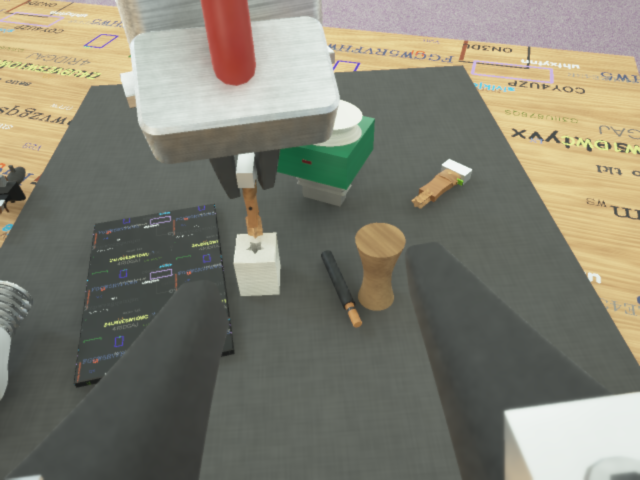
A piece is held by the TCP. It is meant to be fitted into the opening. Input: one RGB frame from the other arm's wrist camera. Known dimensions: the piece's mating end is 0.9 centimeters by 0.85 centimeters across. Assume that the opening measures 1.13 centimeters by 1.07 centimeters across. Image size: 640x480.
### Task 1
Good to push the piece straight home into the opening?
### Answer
No. Tilt the piece's rear end 3° away from the camera, pivoting on its bottom. Move the piece 1.5 mm left and 11.2 mm towards the camera. Then slide it straight in.
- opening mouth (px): (255, 247)
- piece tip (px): (255, 233)
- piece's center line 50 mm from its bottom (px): (246, 169)
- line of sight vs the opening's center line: 46°
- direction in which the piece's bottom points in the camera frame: [0.00, 0.68, 0.73]
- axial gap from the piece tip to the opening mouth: 0.4 mm
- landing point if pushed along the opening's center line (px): (255, 234)
